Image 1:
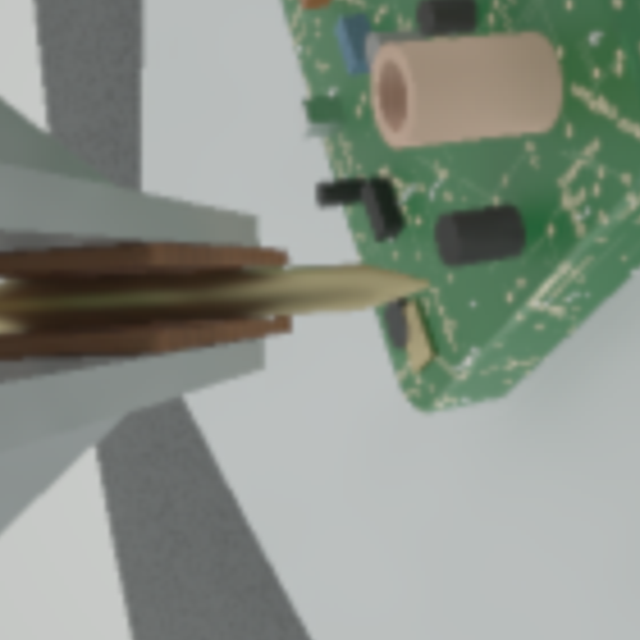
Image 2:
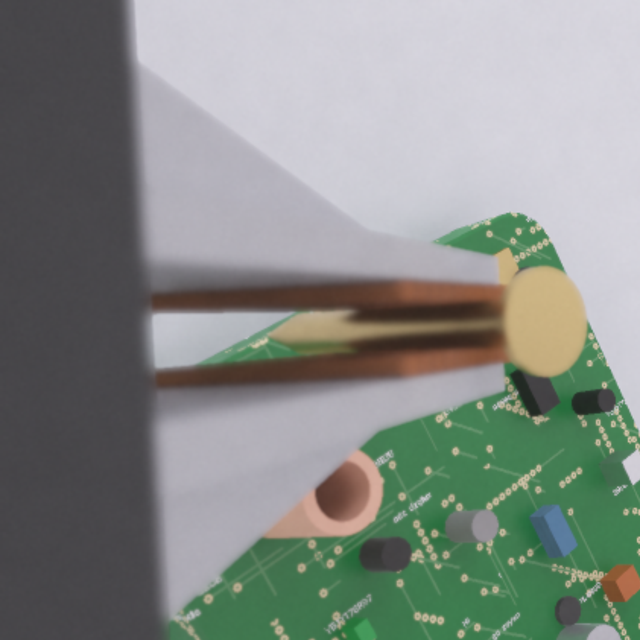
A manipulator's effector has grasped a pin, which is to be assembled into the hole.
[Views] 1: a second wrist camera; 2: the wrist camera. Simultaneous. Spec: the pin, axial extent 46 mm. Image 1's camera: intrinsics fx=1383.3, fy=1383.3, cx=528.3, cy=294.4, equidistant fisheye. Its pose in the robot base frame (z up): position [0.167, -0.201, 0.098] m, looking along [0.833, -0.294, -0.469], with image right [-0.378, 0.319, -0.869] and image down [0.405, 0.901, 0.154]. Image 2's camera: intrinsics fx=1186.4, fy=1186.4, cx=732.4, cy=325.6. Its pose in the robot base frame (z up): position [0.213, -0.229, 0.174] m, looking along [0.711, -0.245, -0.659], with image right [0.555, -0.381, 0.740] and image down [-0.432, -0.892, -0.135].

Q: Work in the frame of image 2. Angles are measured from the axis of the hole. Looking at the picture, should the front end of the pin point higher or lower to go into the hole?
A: lower
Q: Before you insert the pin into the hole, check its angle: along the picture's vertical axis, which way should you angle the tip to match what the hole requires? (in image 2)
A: Down
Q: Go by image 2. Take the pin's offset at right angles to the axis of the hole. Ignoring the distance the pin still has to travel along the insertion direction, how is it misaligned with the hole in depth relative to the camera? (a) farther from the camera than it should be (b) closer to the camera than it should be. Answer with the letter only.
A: b
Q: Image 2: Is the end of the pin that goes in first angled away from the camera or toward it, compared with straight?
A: toward
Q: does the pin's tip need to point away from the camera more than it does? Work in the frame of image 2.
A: yes
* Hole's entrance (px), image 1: (392, 95)
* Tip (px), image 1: (427, 283)
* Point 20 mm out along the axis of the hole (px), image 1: (203, 116)
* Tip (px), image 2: (271, 335)
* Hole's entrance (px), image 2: (343, 491)
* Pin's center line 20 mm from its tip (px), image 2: (374, 330)
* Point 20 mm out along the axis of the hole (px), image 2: (438, 483)
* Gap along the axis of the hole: 2.9 mm
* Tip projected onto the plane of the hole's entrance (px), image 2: (259, 338)
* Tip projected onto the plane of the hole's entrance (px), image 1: (454, 279)
